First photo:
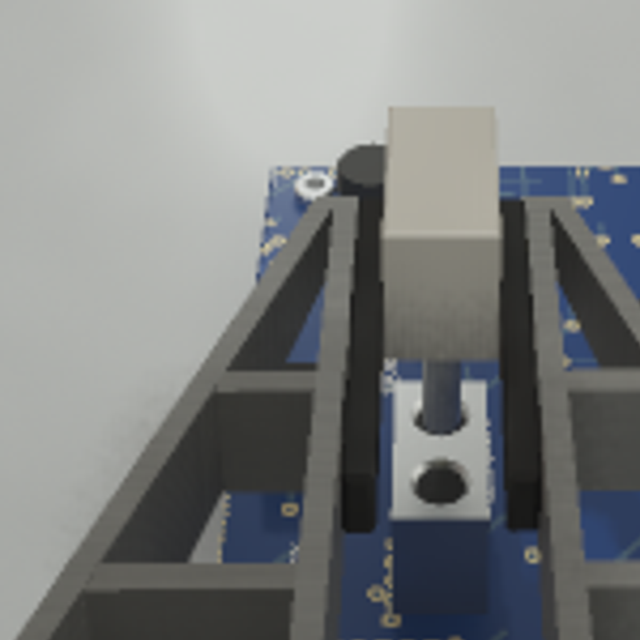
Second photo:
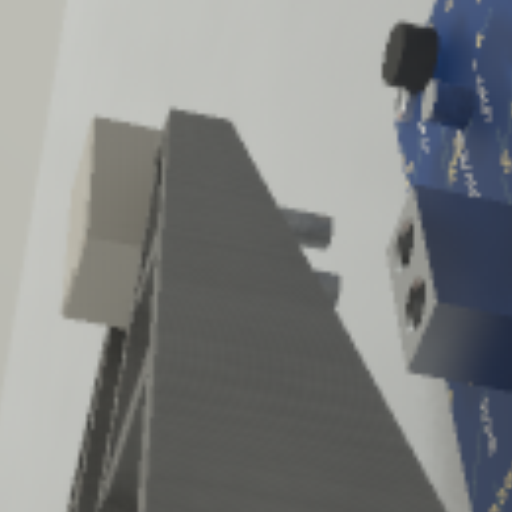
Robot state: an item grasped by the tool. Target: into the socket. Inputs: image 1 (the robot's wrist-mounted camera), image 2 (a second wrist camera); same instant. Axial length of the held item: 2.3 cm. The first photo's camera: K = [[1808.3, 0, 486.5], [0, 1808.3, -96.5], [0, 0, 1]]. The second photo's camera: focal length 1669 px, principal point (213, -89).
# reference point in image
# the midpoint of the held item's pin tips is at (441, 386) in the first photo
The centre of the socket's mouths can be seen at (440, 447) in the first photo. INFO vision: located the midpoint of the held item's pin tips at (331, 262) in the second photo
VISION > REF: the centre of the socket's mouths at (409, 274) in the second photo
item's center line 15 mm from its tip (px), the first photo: (441, 249)
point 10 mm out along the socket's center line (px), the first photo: (441, 360)
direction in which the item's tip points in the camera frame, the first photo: [-0.01, 0.88, 0.48]
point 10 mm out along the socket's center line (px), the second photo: (304, 253)
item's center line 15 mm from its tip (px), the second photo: (169, 230)
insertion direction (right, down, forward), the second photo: [0.97, 0.22, 0.14]
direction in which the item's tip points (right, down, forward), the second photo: [0.97, 0.22, 0.14]
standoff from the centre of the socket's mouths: 7.5 mm
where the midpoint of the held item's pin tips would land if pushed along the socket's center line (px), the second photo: (410, 277)
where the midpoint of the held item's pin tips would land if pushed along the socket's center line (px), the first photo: (441, 451)
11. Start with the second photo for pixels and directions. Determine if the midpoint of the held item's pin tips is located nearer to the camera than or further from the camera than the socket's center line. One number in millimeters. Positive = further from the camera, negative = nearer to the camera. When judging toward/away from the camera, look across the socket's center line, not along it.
-0.4
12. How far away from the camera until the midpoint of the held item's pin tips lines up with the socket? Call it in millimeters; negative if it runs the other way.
0.4
